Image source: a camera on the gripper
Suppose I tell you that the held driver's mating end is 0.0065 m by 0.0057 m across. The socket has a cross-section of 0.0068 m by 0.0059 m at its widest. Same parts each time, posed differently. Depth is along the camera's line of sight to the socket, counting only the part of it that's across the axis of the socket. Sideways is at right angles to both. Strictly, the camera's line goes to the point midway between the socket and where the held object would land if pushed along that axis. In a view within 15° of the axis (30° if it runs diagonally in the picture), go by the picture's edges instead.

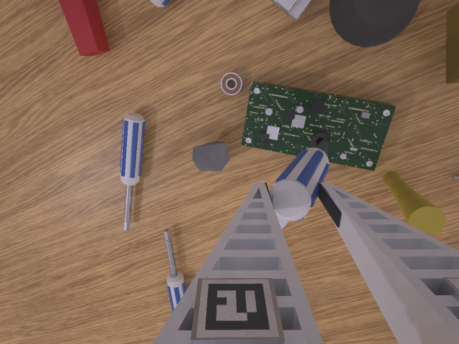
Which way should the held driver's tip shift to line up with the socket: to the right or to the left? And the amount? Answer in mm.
Left, 3.3 mm

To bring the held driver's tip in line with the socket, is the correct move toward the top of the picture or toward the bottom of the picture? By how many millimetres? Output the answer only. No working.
Up, 0.6 mm
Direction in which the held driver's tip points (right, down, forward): [0.40, -0.28, 0.87]

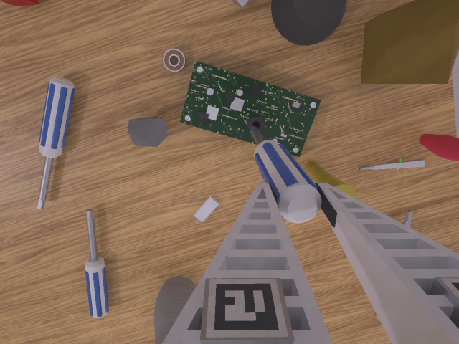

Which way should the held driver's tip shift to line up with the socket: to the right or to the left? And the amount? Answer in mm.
Right, 3.7 mm

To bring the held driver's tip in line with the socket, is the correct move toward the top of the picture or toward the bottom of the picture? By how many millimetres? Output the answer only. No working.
Up, 1.2 mm
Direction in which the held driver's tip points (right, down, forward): [-0.09, -0.38, 0.92]

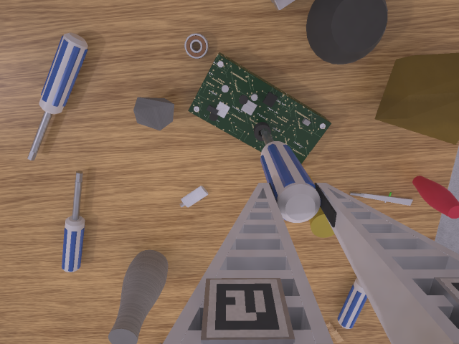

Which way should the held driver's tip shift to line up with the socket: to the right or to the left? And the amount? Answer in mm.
Left, 1.7 mm

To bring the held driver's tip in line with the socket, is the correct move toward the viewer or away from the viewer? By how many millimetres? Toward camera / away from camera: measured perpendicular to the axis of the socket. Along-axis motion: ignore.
Away, 3.7 mm
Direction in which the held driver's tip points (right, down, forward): [-0.01, -0.37, 0.93]

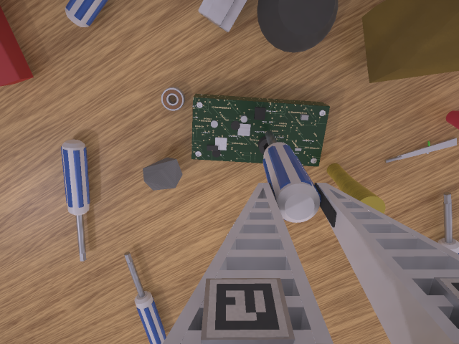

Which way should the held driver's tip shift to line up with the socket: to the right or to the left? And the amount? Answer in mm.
Left, 5.2 mm

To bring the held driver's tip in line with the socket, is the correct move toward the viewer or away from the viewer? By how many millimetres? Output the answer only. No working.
Away, 9.8 mm
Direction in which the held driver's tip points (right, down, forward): [0.02, -0.36, 0.93]

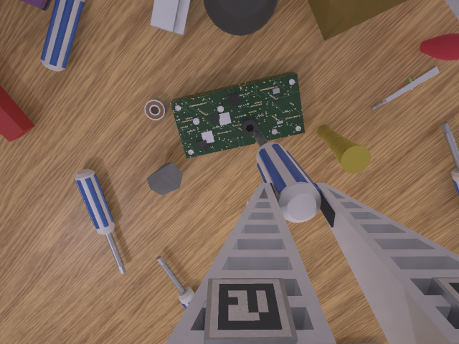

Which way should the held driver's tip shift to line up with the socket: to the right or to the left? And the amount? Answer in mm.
Left, 4.2 mm
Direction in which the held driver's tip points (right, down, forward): [-0.06, -0.36, 0.93]
